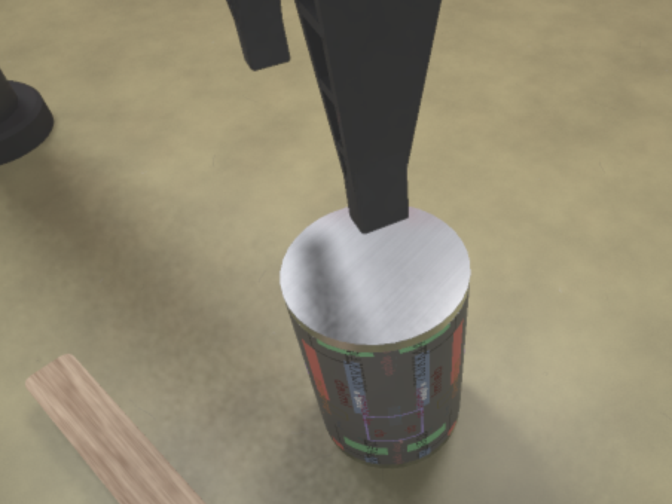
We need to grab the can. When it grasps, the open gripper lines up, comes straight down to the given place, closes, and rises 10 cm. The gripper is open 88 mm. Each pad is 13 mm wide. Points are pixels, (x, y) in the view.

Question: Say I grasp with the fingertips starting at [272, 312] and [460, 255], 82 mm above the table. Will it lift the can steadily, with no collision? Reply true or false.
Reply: true
